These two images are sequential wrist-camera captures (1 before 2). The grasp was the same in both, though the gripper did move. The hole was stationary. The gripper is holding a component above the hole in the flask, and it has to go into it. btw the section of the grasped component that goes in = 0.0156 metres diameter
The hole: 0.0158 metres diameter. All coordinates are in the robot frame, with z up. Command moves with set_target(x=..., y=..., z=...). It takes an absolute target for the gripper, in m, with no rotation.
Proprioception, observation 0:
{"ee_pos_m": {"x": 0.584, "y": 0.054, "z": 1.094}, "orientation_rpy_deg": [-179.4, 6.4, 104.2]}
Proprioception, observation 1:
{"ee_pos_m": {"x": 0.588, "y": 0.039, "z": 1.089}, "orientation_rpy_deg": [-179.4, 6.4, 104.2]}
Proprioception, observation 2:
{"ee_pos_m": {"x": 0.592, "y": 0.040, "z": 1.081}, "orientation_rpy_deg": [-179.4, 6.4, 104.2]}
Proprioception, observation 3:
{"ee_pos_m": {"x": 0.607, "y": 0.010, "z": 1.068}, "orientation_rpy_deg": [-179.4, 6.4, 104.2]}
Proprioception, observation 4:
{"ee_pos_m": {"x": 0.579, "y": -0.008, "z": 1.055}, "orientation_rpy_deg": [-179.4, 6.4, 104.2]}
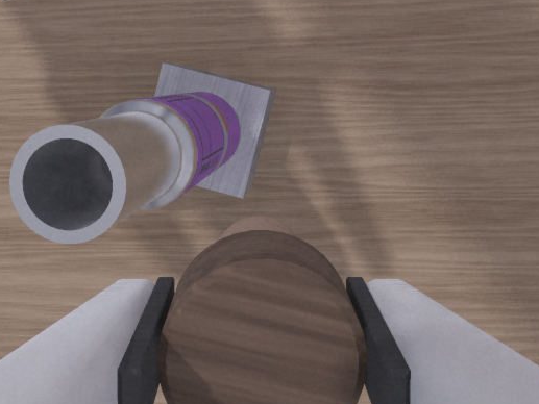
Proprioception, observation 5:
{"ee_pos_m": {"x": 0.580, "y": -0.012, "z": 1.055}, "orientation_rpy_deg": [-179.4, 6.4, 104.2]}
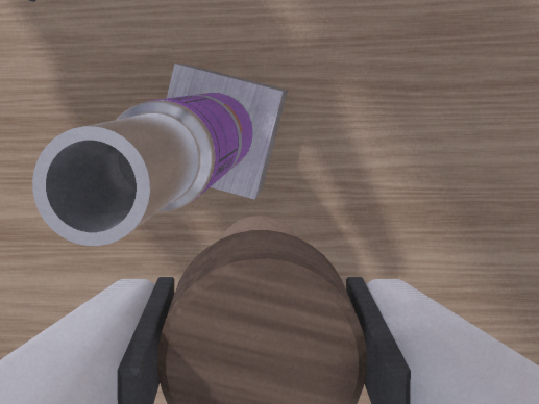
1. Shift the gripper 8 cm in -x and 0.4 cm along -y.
set_target(x=0.500, y=-0.016, z=1.055)
